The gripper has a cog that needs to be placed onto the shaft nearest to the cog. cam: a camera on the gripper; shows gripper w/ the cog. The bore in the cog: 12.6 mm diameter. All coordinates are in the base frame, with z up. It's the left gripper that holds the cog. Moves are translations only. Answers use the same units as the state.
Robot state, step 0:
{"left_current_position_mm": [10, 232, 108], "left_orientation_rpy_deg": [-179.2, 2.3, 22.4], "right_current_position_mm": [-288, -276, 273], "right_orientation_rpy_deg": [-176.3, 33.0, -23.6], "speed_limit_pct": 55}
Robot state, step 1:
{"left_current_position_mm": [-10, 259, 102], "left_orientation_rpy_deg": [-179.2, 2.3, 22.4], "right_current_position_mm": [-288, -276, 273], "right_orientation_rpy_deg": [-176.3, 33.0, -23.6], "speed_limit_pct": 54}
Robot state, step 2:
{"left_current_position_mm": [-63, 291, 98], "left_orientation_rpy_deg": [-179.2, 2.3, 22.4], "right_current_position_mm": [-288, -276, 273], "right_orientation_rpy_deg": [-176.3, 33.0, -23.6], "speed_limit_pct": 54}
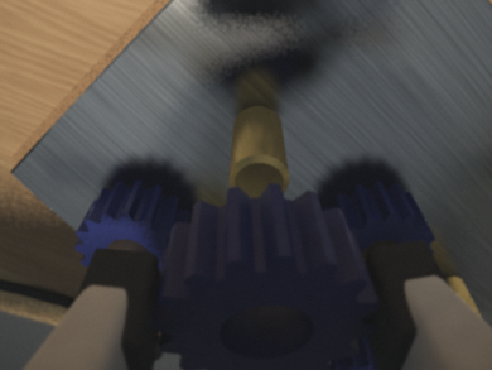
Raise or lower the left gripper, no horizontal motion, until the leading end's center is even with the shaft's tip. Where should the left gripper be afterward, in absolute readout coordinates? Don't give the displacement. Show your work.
Now at [-63, 291, 98]
Move by [0, 0, -22]
x: -63 + 0 = -63
y: 291 + 0 = 291
z: 98 - 22 = 76
=> [-63, 291, 76]
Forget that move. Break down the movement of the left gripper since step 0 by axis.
[-73, 59, -10]
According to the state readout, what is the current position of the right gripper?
[-288, -276, 273]
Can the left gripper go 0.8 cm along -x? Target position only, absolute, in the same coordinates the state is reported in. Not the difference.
[-71, 291, 98]
